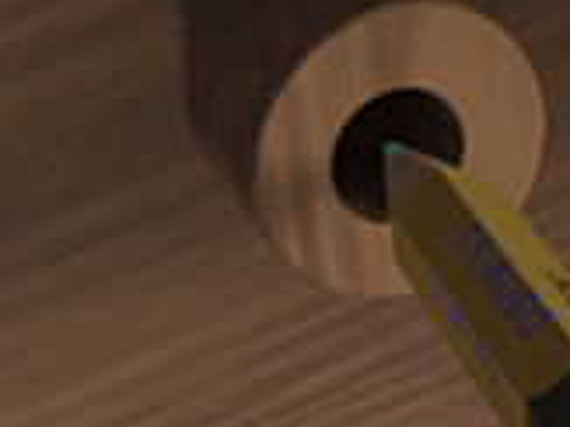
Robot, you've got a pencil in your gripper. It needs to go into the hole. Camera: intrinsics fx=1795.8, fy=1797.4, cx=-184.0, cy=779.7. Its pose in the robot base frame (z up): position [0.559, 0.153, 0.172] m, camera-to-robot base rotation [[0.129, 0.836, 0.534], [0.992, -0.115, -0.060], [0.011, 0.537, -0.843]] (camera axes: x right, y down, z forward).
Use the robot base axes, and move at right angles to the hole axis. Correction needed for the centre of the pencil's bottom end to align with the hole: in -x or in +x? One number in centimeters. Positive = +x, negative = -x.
0.1
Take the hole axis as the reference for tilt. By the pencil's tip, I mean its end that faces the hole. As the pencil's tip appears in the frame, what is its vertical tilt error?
Tip tilted up
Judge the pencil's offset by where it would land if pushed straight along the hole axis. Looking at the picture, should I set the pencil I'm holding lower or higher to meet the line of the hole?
lower
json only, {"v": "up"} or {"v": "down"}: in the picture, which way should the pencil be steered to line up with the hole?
{"v": "down"}
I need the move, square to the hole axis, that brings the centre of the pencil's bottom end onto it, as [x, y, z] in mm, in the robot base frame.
[0.8, 0.8, 0.0]
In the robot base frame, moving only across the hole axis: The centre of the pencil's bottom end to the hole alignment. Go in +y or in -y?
+y
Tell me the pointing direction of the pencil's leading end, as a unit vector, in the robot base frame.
[-0.16, -0.02, -0.99]
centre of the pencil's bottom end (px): (388, 148)
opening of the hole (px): (397, 157)
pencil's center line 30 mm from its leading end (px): (522, 329)
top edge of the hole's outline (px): (409, 87)
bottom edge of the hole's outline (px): (386, 224)
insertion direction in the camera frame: [-0.01, -0.54, 0.84]
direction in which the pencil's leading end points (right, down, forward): [-0.05, -0.66, 0.75]
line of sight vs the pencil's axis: 29°
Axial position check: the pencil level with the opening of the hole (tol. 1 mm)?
yes
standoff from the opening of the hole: 0.0 cm
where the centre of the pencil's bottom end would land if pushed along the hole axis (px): (388, 147)
